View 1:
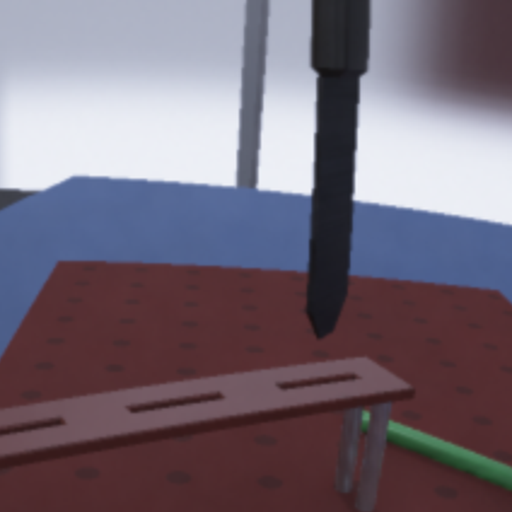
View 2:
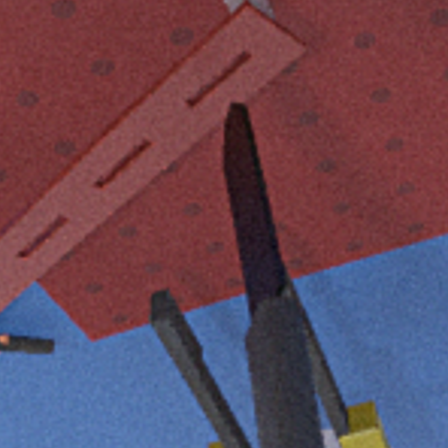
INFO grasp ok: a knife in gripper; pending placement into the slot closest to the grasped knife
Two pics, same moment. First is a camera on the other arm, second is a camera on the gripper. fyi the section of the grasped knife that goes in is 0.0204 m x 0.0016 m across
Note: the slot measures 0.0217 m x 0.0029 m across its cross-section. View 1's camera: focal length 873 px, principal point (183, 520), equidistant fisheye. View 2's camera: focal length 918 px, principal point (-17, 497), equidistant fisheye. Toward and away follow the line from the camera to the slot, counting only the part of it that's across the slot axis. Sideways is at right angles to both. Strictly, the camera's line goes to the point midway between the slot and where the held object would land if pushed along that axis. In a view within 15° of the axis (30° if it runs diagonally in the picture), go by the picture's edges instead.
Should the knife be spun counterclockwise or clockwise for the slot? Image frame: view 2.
Clockwise

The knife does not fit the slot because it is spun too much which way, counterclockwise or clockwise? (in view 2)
counterclockwise

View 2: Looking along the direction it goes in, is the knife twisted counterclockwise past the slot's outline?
Yes.

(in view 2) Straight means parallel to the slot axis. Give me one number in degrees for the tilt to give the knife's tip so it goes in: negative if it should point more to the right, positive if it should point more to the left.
+2°

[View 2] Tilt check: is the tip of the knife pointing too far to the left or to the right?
right

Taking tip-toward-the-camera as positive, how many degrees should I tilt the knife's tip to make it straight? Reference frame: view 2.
2 degrees

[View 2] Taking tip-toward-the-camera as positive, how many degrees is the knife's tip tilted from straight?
-2 degrees

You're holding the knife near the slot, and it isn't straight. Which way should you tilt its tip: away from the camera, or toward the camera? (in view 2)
toward
